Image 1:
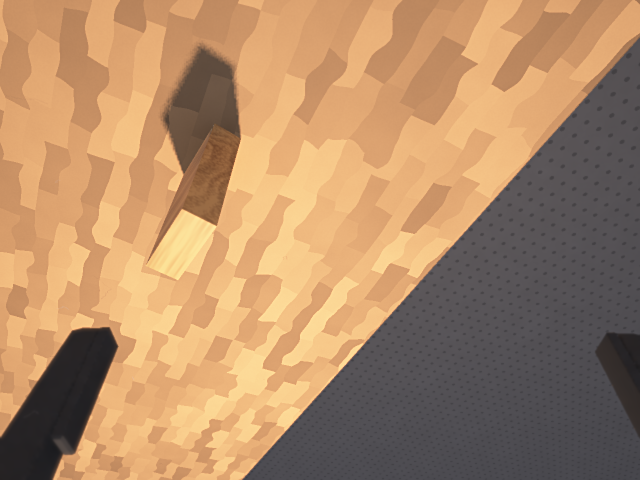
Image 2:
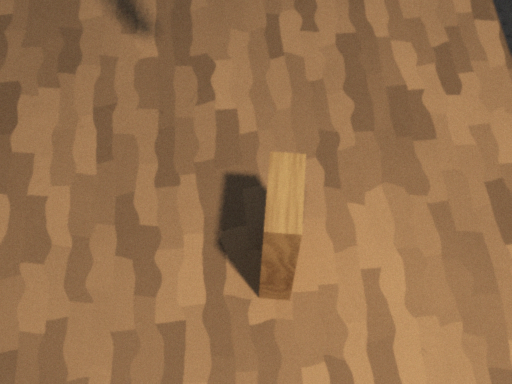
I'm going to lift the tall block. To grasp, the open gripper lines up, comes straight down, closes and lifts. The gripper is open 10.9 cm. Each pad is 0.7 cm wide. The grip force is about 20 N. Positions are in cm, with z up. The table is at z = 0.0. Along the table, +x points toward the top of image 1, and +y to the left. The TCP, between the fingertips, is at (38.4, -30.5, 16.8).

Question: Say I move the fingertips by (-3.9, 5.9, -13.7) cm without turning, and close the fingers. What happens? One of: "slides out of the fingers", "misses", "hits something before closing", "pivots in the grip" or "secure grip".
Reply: slides out of the fingers

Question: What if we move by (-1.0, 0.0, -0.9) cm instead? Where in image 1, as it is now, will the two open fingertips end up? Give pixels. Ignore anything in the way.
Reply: (137, 331) and (569, 336)

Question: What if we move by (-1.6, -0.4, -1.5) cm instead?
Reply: (165, 330) and (568, 334)

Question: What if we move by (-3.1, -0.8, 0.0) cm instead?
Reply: (176, 408) and (584, 413)
